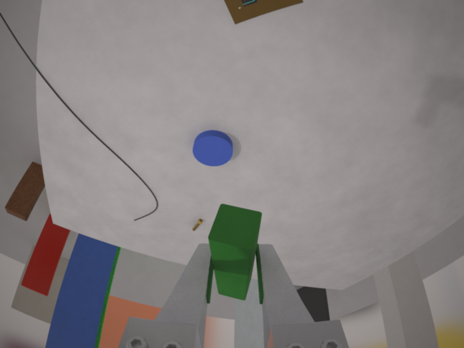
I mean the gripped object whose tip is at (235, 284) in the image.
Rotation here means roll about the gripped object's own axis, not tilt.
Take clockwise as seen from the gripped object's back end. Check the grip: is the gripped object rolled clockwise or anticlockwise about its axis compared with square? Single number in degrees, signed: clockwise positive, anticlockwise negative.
14

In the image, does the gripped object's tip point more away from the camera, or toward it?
away

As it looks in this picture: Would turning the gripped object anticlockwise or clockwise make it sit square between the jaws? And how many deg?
14° anticlockwise

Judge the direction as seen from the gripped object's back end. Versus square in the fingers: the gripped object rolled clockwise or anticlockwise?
clockwise

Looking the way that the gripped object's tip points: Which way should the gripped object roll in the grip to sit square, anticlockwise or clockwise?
anticlockwise
